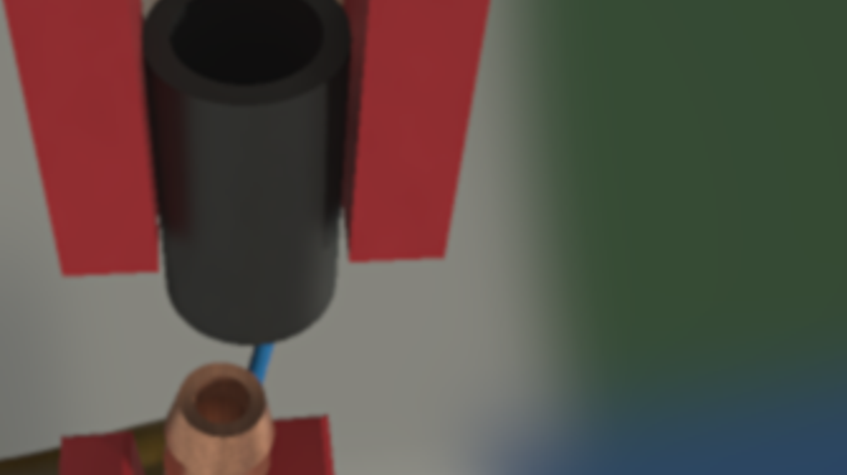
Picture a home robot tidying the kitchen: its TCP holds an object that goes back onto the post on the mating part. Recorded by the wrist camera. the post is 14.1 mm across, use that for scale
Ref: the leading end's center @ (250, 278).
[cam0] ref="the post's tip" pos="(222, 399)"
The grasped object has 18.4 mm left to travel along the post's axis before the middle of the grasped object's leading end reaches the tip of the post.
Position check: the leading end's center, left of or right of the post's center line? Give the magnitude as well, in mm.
Right, 1.9 mm
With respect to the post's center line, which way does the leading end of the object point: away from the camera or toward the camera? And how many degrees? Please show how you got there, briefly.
If it were straight, the object would be seen about 37° from end-on
It's seen about 39° from end-on
Its back end leans 39 - 37 = 2° away from the camera, so its leading end points toward the camera
Answer: Toward, 2 degrees
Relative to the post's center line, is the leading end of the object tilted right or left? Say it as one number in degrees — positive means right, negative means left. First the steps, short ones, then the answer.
Leading end at (250, 278)
30 mm back along its center line: (247, 85)
If it were straight, that would be at (271, 91)
The difference has a component of 24.6 px left
At about 10.26 px/mm, that's 24.6 / 10.26 = 2.4 mm
Its back end leans asin(2.4 / 30) = 5° that way, so its leading end points right
Answer: 5
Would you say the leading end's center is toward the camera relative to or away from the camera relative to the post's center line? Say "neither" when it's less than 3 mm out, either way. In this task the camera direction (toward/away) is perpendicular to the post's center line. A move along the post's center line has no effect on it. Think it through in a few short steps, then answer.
Leading end at (250, 278), post at (222, 399)
Gap along the axis ≈ 18.4 mm
Pushed straight on, it lands at (241, 365)
Its miss has a component of 35.1 px away from the camera
Scale that way ≈ 6.73 px/mm
Offset = 35.1 / 6.73 = 5.2 mm
Answer: Away
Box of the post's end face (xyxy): [178, 362, 266, 437]
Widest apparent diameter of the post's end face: 88 px
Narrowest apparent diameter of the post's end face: 75 px
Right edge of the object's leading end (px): (336, 282)
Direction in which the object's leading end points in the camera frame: [0.01, 0.64, 0.77]
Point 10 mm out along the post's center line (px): (226, 354)
